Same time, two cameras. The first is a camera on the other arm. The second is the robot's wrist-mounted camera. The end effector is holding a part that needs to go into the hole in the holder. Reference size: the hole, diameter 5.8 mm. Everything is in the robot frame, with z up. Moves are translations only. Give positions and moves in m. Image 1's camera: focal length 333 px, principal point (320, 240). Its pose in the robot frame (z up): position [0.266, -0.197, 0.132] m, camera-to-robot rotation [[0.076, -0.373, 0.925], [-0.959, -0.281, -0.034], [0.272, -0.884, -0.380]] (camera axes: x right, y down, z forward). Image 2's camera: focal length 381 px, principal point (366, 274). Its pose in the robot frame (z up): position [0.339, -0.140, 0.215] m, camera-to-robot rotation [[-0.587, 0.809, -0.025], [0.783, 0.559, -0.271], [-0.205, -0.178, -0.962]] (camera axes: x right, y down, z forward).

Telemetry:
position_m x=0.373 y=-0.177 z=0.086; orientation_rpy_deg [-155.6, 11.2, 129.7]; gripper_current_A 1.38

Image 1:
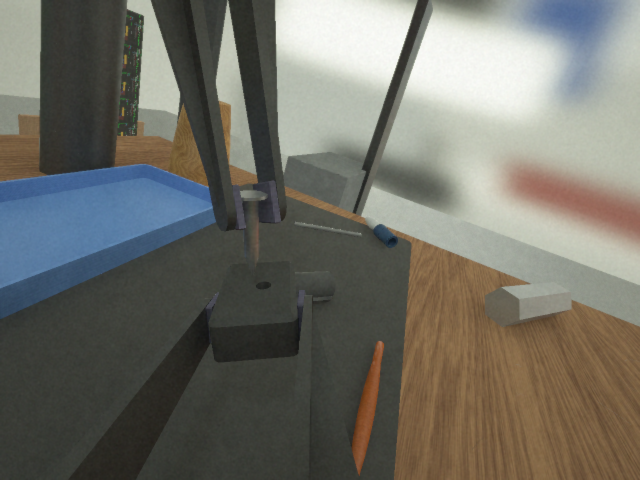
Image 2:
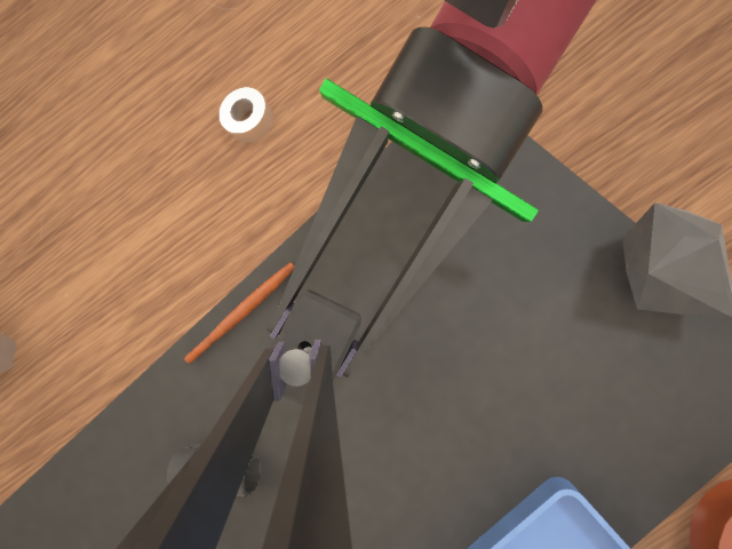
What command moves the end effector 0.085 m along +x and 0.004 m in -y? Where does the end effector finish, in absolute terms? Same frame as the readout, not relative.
x=0.458 y=-0.181 z=0.086
